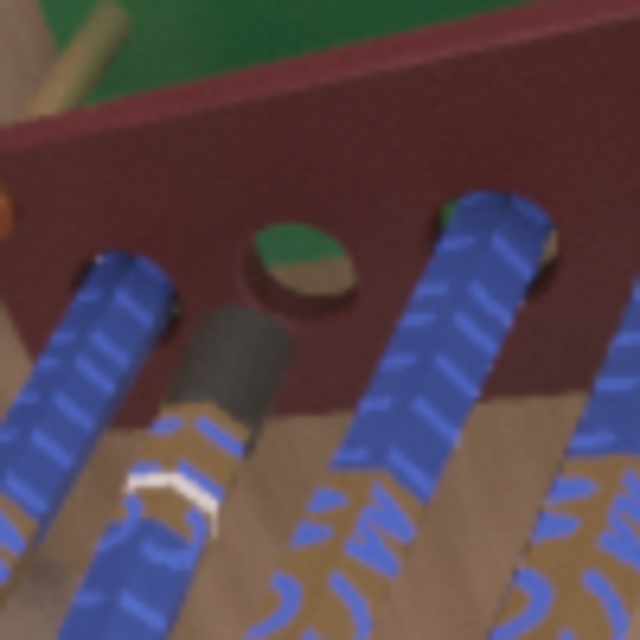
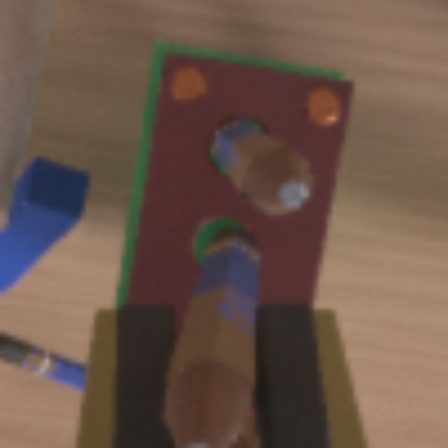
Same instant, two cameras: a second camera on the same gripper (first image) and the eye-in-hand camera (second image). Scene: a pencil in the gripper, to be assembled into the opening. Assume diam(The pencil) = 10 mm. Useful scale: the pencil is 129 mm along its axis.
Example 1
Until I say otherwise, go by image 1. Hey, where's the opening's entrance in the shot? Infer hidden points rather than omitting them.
(295, 279)
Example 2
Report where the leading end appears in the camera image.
(247, 337)
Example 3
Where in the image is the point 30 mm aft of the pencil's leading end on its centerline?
(140, 578)
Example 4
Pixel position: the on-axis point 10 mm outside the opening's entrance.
(258, 346)
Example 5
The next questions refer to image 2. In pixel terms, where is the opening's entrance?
(223, 247)
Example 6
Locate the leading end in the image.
(233, 251)
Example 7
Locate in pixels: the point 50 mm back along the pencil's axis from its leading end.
(225, 300)
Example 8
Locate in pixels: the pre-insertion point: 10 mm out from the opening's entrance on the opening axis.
(226, 255)
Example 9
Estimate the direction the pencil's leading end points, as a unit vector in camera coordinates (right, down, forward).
[0.07, -0.16, 0.99]
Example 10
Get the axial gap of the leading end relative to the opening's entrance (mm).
9.8 mm
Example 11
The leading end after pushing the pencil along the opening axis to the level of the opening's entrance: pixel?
(230, 244)
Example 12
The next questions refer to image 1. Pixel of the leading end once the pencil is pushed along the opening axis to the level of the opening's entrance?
(283, 270)
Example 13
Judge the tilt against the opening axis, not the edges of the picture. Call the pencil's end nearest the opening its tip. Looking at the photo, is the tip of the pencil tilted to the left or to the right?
To the left.
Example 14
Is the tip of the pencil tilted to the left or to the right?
The tip is tilted to the left.
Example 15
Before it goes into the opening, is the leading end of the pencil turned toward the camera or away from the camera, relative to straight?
toward
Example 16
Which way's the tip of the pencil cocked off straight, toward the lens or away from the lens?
Toward
